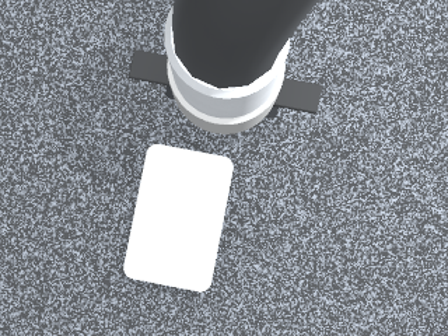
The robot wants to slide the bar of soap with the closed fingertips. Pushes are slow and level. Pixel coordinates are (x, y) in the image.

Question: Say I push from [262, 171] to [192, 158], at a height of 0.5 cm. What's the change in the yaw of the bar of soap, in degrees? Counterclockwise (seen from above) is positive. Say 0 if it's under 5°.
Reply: 40
